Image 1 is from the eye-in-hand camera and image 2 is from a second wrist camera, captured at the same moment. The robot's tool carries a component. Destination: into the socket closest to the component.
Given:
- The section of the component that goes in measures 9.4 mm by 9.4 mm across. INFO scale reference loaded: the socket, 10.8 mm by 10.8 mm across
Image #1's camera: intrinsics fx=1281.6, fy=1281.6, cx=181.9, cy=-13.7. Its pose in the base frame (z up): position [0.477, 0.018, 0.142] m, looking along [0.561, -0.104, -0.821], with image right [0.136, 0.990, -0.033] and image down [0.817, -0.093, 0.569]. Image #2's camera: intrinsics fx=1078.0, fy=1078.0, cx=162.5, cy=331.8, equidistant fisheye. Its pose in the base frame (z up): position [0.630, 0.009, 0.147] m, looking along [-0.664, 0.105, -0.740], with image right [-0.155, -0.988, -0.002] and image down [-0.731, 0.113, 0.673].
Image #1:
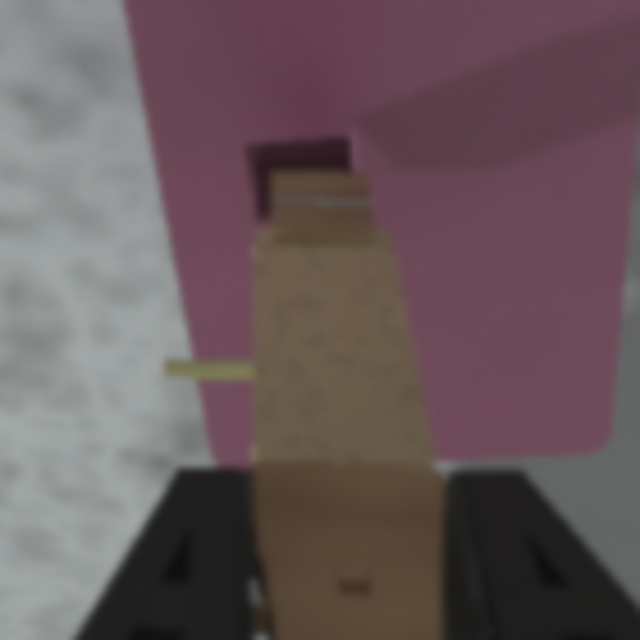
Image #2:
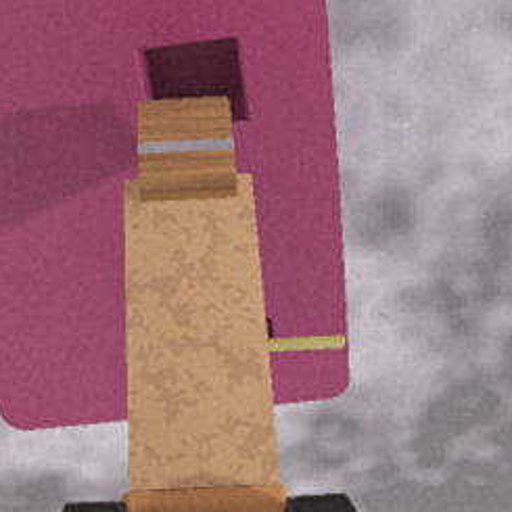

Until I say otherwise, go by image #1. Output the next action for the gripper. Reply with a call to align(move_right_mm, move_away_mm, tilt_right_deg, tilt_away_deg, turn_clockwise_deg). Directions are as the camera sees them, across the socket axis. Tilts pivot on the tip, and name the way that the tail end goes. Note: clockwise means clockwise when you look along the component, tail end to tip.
align(-1.2, 1.3, 0, 17, -6)
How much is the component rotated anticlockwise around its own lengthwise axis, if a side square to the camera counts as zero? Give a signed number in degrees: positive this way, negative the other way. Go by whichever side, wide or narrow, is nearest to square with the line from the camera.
-5
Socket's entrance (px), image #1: (303, 180)
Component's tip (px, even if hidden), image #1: (318, 212)
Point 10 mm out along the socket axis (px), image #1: (308, 250)
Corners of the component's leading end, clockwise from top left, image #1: (273, 171), (364, 172), (361, 252), (273, 251)
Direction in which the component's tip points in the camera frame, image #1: [0.06, -0.30, 0.95]
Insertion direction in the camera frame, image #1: [0.03, -0.57, 0.82]
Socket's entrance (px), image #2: (193, 87)
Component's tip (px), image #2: (184, 127)
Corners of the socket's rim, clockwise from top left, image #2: (137, 51), (236, 38), (247, 122), (152, 134)
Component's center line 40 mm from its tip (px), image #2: (203, 475)
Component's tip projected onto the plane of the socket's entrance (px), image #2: (183, 98)
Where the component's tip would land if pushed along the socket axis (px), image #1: (315, 171)
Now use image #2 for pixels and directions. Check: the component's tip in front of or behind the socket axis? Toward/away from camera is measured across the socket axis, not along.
Behind
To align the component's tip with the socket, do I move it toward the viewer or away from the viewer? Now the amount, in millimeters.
Toward, 1.4 mm
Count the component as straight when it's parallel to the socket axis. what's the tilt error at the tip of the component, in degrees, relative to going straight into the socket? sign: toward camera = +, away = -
+17°
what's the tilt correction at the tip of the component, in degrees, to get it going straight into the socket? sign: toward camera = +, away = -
-17°
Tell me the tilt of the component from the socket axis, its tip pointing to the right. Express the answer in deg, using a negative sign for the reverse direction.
-1
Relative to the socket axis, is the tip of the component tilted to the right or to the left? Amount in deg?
Left, 1 degree
